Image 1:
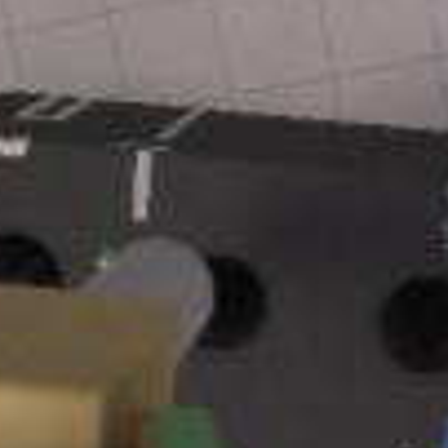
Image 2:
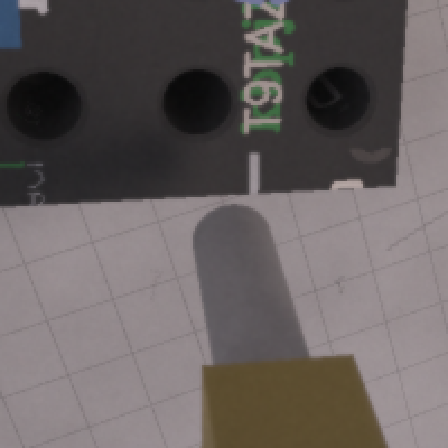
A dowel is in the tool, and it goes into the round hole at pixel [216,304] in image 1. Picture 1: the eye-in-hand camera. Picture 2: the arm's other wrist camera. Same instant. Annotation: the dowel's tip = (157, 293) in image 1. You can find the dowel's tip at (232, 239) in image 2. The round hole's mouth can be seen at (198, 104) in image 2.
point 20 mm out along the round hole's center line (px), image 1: (188, 339)
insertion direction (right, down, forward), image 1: [0.23, -0.25, 0.94]
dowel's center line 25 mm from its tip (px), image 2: (250, 314)
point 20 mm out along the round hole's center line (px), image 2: (212, 135)
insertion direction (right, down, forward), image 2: [-0.33, -0.33, 0.89]
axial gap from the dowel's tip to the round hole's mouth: 42.4 mm
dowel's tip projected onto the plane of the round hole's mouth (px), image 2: (198, 157)
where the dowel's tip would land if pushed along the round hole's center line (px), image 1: (222, 224)

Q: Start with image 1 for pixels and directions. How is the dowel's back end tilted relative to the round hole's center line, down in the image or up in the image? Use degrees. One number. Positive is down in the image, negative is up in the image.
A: -3

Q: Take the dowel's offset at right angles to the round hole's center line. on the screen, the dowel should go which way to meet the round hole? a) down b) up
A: a

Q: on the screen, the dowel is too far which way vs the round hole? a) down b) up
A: b
